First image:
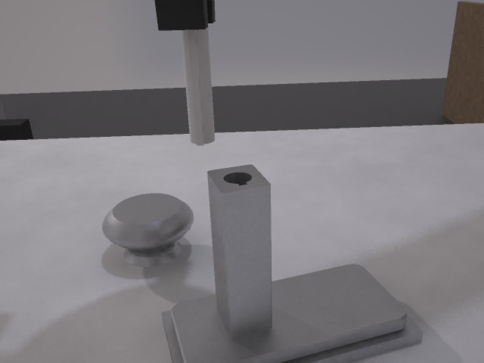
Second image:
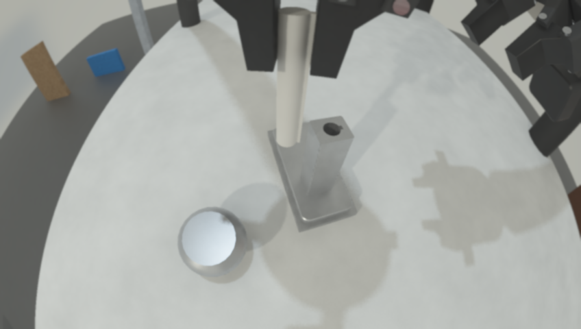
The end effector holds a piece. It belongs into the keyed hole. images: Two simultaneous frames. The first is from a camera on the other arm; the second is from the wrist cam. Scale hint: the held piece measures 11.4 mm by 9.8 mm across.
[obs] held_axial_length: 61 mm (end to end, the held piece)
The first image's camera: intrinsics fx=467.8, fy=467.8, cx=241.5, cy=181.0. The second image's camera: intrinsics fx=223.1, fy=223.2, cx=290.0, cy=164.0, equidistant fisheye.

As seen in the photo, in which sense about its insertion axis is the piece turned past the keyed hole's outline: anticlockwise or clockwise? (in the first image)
clockwise
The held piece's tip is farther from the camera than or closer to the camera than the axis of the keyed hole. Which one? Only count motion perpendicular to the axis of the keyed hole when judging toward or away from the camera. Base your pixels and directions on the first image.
Farther
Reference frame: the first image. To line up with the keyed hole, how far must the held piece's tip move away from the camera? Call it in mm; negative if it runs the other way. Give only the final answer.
-25.8
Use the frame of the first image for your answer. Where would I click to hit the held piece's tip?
[202, 140]
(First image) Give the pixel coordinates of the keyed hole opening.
[237, 177]
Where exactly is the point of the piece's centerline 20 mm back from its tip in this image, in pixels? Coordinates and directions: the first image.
[199, 90]
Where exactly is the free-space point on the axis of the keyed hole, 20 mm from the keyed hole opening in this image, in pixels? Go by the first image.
[235, 123]
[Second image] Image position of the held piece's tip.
[286, 139]
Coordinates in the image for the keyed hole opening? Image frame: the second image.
[331, 129]
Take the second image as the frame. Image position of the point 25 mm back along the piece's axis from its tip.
[288, 99]
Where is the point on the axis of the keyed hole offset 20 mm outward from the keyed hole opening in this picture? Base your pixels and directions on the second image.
[339, 101]
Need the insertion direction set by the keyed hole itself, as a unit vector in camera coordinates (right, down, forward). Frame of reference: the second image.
[-0.05, 0.55, 0.83]
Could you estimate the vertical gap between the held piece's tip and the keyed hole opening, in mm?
6.0
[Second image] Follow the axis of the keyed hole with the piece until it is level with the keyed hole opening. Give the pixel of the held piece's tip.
[286, 146]
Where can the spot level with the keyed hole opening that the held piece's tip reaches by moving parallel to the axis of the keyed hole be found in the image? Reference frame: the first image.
[203, 154]
